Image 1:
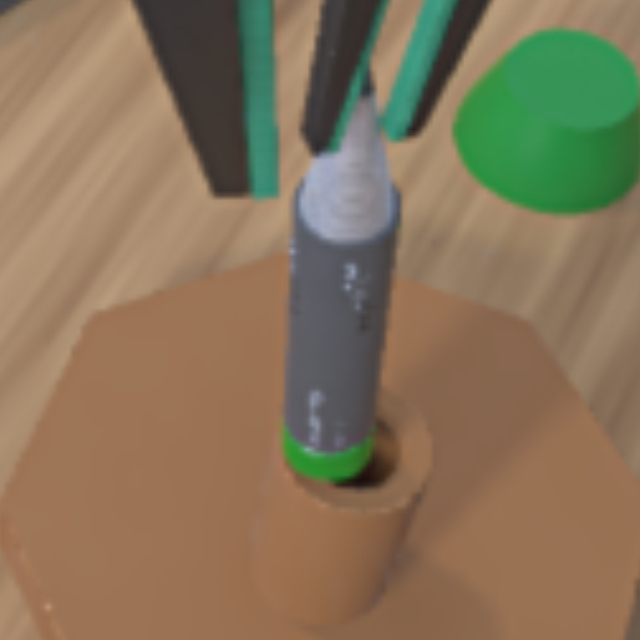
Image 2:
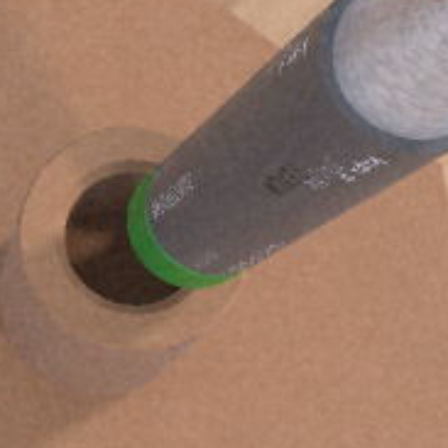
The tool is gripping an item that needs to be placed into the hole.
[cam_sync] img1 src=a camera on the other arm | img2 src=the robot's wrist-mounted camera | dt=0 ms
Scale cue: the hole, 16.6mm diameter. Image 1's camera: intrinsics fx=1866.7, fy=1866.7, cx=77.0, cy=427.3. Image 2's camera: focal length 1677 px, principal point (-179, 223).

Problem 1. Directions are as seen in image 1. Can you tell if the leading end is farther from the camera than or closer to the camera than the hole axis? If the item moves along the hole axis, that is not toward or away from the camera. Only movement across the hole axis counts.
closer

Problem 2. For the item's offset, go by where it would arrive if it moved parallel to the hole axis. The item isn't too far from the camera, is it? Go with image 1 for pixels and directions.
No, it isn't.

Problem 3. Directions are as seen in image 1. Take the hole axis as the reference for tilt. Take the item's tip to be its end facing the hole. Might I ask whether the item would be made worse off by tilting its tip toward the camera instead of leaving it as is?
No

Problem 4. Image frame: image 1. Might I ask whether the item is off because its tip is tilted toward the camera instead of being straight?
No

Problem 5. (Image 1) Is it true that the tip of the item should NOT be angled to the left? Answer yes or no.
no

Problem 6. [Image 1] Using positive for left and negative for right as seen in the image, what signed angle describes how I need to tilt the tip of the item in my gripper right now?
6°
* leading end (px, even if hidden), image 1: (326, 444)
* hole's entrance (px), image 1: (355, 444)
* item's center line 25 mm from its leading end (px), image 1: (333, 363)
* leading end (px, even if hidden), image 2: (190, 225)
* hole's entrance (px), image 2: (134, 236)
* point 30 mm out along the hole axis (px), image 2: (172, 172)
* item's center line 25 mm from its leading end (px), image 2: (256, 176)
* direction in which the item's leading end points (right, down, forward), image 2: [-0.06, 0.21, 0.98]
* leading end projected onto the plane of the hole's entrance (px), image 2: (185, 231)
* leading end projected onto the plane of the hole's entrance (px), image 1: (323, 455)

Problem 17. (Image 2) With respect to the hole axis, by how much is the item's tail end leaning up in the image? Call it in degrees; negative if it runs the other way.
-1
